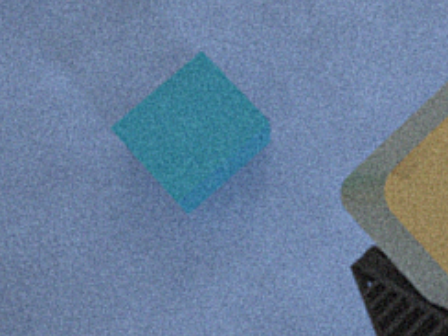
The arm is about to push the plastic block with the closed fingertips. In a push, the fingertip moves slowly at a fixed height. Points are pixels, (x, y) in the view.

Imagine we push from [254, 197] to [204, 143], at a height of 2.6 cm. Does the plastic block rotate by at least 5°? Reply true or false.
false
